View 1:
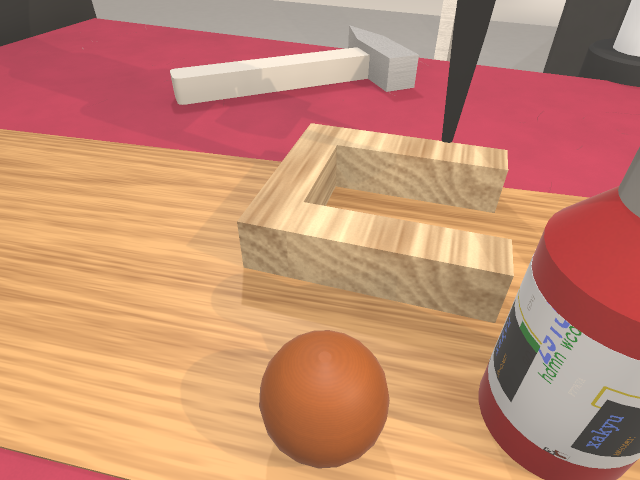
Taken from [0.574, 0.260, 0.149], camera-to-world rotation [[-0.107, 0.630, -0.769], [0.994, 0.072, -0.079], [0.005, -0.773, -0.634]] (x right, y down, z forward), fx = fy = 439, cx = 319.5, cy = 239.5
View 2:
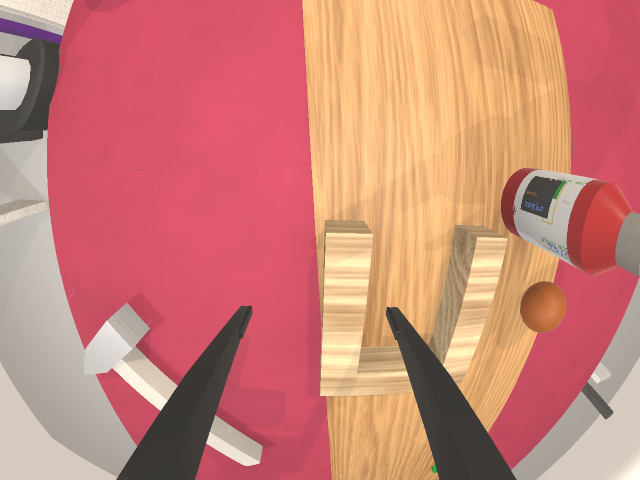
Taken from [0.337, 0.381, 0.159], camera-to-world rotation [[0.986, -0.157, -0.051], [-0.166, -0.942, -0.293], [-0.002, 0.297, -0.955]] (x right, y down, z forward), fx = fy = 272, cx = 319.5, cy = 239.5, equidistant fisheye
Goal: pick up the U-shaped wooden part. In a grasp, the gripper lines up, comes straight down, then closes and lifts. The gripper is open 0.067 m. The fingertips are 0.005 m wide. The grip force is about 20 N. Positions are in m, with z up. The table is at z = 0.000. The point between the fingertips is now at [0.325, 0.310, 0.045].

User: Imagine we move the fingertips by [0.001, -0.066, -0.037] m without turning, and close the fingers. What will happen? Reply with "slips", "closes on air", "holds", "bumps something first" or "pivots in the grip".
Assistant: bumps something first

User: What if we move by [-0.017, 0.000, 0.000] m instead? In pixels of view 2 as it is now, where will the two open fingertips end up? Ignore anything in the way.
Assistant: [222, 312] and [353, 316]

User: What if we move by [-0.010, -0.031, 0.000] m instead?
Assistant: [251, 356] and [371, 358]

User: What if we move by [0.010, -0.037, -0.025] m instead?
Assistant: [292, 335] and [396, 333]

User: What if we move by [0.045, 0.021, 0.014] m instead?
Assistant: [338, 270] and [482, 268]

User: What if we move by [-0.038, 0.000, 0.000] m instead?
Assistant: [189, 314] and [311, 322]

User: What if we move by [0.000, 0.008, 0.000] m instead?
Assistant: [248, 295] and [385, 297]

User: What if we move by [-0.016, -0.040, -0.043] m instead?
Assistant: [260, 327] and [354, 328]
